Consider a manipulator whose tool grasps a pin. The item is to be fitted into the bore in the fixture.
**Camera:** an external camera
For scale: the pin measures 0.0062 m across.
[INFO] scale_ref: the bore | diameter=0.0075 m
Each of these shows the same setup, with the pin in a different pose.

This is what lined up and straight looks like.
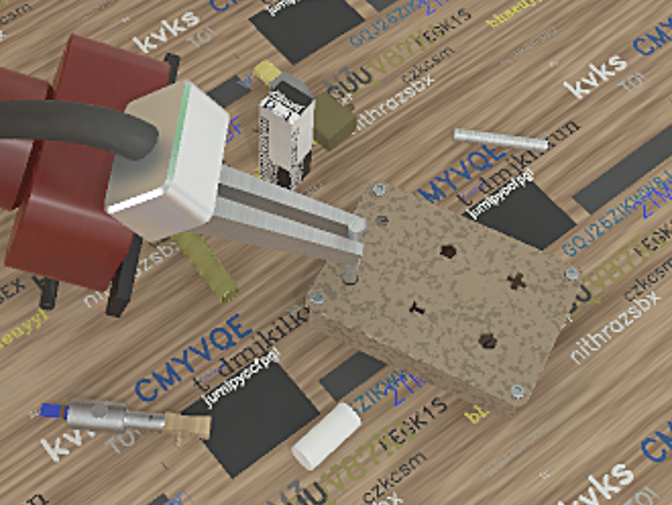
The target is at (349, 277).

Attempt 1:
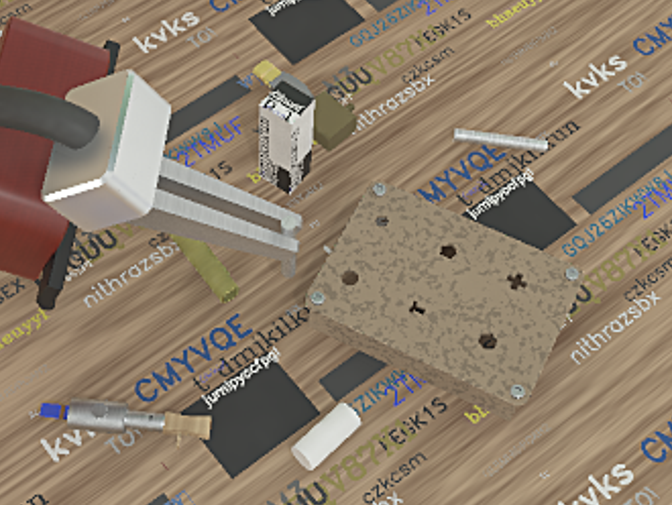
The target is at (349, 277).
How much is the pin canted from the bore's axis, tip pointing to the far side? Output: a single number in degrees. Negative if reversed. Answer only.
2
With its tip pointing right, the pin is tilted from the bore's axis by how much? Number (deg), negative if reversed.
1
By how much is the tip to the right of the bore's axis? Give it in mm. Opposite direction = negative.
-26.5
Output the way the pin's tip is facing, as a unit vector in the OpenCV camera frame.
[0.00, 0.49, 0.87]

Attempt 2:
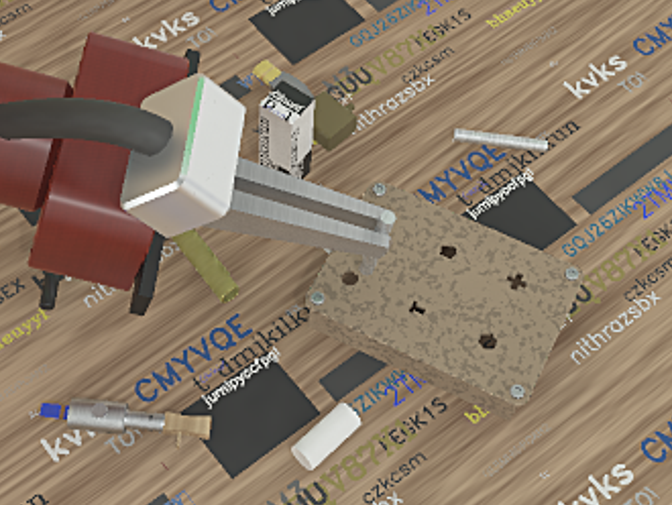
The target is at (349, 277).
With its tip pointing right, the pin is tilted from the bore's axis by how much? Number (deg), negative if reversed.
-7
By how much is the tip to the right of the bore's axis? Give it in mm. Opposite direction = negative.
6.5
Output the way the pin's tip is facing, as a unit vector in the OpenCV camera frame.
[-0.14, 0.51, 0.85]

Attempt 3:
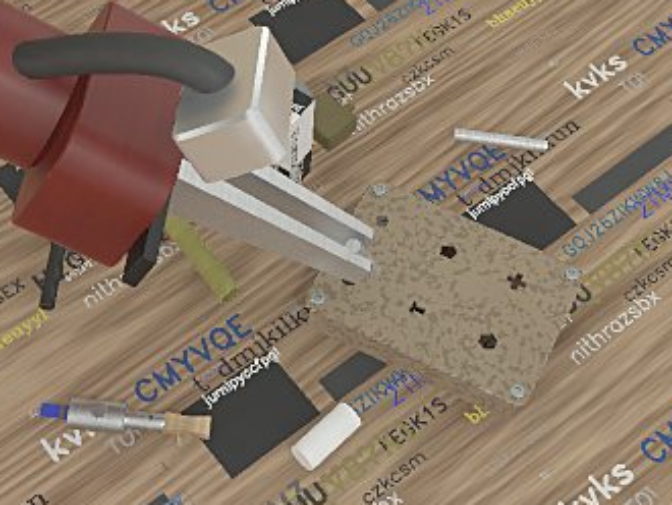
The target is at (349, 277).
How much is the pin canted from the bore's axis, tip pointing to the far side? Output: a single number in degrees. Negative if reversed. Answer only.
17
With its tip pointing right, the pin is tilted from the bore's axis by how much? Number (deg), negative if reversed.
13
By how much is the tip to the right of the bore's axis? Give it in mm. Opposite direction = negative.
10.0
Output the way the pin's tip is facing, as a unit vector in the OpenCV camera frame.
[0.26, 0.28, 0.92]

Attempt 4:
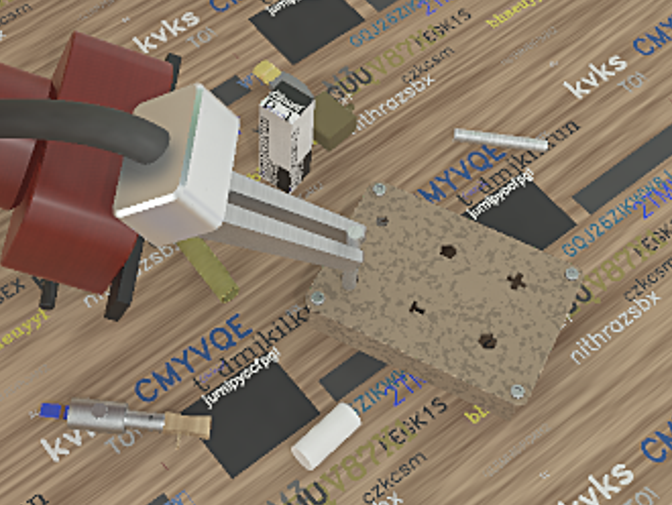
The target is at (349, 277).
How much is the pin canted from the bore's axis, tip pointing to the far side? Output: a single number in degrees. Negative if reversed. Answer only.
0
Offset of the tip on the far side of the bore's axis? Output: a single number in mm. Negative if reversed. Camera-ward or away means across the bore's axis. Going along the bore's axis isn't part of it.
-4.3
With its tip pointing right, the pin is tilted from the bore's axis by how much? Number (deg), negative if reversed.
0
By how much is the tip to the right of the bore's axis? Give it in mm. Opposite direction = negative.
-0.1
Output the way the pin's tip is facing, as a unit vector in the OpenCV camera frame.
[-0.01, 0.52, 0.86]

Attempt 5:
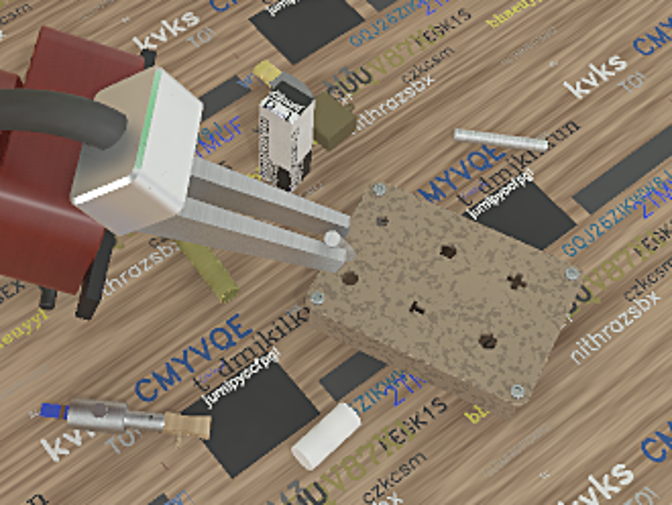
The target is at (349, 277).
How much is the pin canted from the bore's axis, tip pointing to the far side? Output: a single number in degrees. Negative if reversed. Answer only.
23
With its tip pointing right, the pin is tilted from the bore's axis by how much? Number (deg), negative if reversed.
9
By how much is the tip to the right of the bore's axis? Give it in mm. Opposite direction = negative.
-2.0
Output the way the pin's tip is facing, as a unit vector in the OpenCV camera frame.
[0.19, 0.17, 0.97]

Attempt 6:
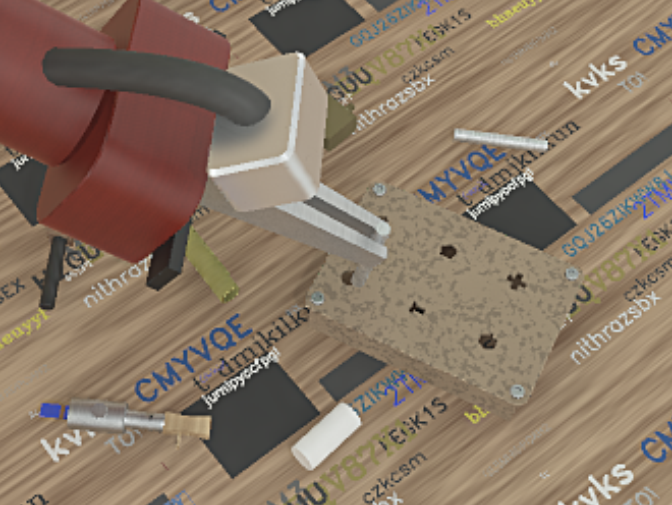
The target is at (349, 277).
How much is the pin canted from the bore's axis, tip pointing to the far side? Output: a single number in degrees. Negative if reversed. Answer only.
-3
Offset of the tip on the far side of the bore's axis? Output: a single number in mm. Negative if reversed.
-1.8
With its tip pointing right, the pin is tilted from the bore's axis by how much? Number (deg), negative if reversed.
-9
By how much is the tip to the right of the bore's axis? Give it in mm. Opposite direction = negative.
3.6
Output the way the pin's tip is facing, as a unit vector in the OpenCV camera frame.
[-0.18, 0.53, 0.83]
